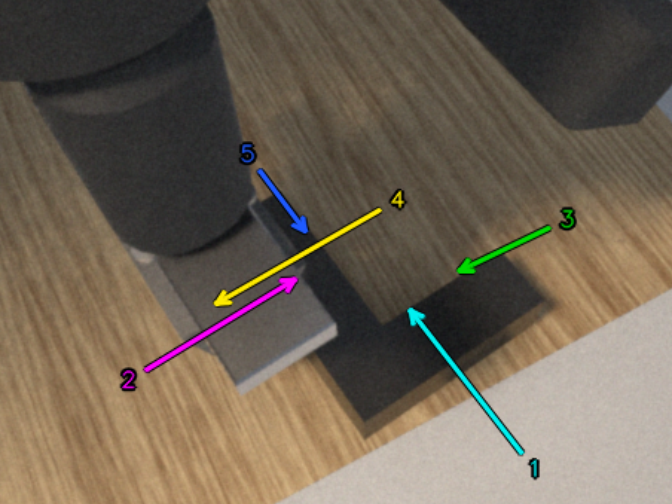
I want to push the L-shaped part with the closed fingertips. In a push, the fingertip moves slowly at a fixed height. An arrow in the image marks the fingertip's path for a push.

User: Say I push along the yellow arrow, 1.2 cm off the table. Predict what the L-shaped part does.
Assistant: It slides, and turns counterclockwise by about 40° (seen from above).
